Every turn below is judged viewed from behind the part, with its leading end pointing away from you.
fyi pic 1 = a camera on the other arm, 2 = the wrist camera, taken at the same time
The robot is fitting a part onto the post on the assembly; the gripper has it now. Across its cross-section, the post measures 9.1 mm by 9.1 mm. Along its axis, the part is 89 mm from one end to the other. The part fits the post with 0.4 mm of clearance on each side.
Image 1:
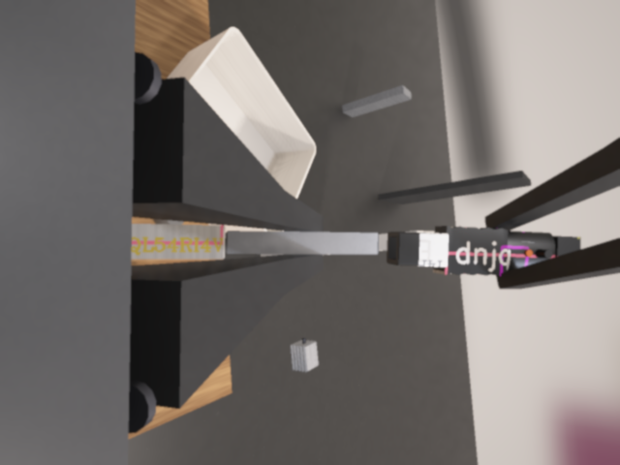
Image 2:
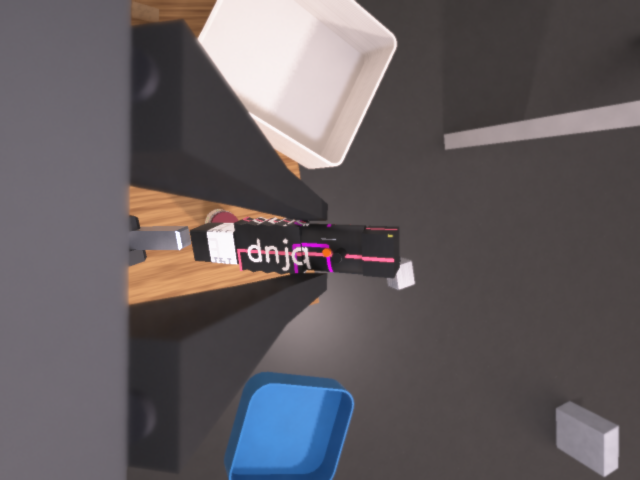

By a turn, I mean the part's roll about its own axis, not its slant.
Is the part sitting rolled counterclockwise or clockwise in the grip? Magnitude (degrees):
Counterclockwise, 18 deg
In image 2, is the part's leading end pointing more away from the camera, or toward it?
Away
